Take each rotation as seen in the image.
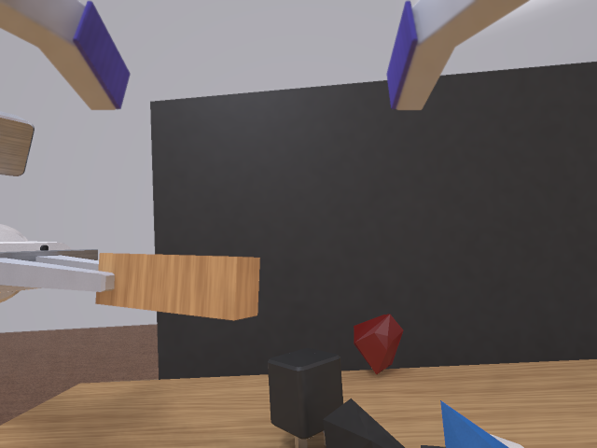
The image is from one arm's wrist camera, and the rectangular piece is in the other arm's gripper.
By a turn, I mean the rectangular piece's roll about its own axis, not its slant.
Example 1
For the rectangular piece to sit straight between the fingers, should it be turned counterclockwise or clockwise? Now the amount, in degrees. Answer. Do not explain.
Counterclockwise, 4 degrees

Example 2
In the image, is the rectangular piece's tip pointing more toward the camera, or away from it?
Toward
